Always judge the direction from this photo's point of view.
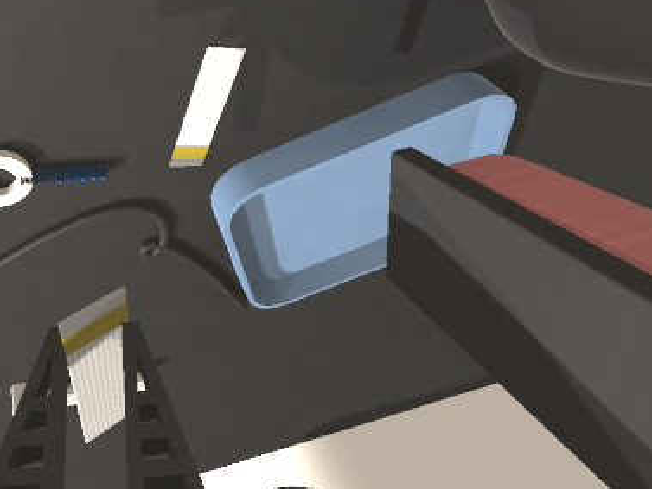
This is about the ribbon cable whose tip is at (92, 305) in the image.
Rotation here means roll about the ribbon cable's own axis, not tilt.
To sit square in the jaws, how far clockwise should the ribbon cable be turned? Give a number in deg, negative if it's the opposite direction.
+31

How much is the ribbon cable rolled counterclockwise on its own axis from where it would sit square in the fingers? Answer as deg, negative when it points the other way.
+31

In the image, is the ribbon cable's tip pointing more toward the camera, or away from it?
Toward
